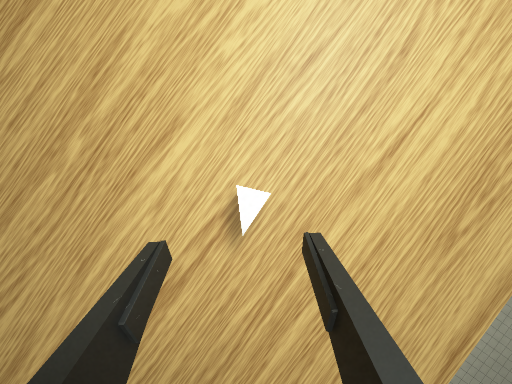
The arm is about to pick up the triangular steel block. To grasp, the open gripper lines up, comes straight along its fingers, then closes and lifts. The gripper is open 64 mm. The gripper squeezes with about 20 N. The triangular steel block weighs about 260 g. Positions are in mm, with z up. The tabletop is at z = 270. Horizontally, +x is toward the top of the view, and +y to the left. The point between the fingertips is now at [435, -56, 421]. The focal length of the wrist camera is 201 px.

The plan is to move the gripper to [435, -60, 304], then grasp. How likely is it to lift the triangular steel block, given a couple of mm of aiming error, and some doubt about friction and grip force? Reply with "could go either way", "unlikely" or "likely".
unlikely
